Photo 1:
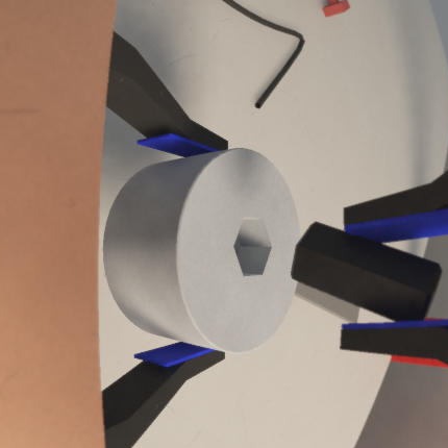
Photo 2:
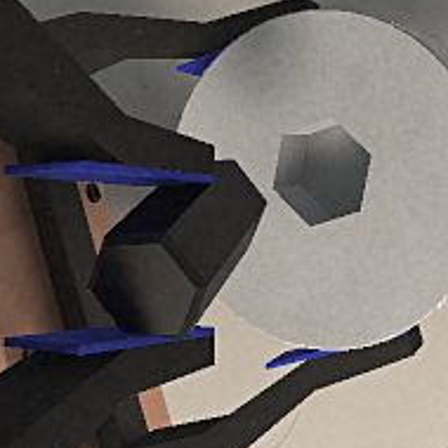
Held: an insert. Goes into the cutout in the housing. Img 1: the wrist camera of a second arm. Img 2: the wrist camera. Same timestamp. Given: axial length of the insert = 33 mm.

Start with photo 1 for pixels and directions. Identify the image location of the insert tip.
(305,252)
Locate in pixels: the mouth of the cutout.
(253,246)
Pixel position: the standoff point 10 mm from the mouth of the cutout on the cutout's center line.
(282,247)
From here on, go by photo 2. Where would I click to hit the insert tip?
(217,203)
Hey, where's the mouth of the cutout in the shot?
(320,172)
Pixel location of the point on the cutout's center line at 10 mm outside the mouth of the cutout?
(298,174)
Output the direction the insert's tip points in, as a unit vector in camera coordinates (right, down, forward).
[0.33, -0.34, 0.88]
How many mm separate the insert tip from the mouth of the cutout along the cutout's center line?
22 mm
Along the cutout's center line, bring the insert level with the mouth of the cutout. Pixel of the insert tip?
(275,194)
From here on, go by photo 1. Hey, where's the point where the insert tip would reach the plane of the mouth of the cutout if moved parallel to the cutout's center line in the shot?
(234,250)
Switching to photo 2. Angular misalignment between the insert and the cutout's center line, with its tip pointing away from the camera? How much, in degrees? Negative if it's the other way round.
8
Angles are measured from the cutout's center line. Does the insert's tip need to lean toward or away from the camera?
It needs to lean toward the camera.
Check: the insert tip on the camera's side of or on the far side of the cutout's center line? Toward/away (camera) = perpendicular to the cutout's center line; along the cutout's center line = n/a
far side
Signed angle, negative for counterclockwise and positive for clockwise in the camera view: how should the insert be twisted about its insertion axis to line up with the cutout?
-15°
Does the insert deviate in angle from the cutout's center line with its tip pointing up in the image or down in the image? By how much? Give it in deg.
up, 17°
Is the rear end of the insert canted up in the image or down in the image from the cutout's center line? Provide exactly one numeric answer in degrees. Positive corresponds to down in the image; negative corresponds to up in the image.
17
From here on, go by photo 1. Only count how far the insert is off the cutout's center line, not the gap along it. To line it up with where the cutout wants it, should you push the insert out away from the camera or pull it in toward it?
Push out
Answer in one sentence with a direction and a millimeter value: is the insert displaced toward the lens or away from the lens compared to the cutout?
It is displaced 10 mm toward the lens.
